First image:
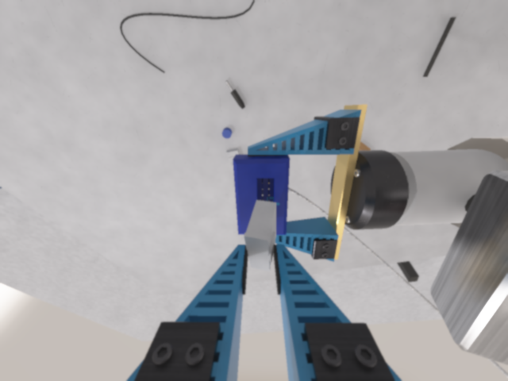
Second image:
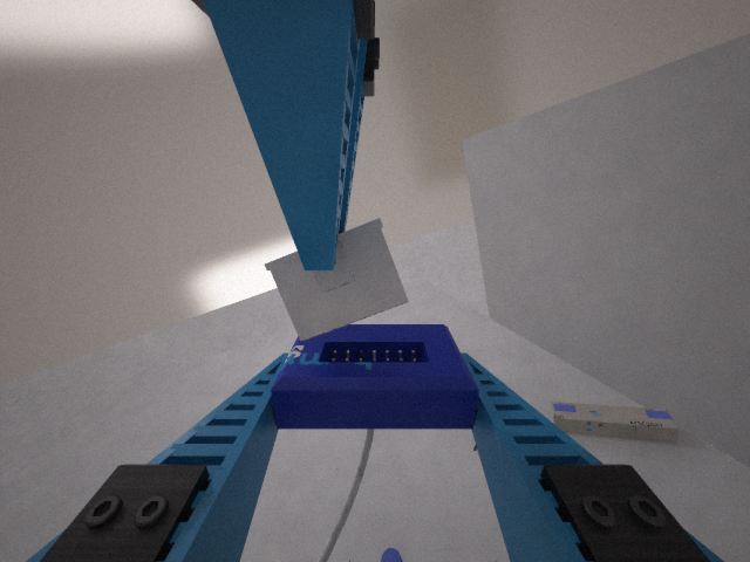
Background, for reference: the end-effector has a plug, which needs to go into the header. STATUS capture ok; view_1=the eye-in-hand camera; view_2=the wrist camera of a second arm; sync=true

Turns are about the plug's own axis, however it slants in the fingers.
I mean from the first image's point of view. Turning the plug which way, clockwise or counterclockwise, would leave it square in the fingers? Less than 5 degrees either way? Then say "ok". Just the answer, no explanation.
ok

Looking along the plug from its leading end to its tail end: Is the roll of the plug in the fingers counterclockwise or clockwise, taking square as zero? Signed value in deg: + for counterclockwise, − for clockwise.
-3
